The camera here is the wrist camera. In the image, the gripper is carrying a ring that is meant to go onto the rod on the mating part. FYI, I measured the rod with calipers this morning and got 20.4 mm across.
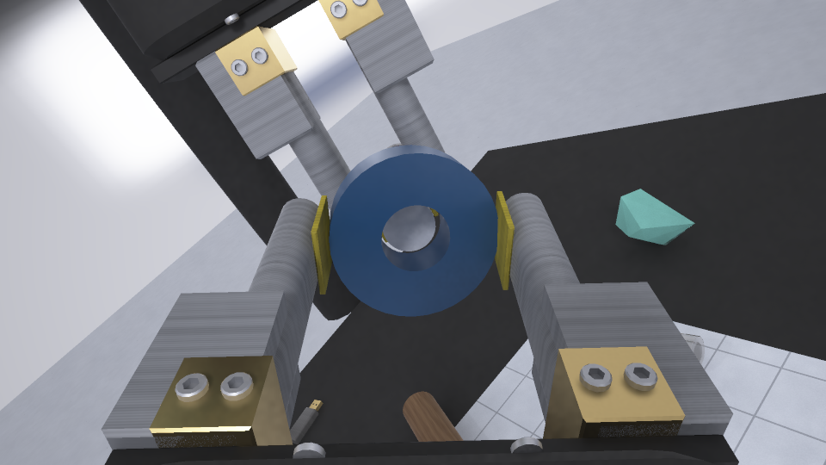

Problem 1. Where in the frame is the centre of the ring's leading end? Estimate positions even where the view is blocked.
[408, 223]
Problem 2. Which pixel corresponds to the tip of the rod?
[409, 226]
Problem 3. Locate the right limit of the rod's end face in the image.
[435, 223]
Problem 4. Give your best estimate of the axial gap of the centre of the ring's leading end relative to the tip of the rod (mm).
20 mm
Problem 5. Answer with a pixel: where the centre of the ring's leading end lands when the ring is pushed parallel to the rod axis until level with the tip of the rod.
[406, 207]
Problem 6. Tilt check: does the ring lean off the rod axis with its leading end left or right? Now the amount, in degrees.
left, 6°
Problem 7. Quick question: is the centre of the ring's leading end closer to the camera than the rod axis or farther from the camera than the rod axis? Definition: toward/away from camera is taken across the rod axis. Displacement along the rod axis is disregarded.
closer
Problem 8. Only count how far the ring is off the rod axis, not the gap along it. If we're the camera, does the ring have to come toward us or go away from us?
away from us
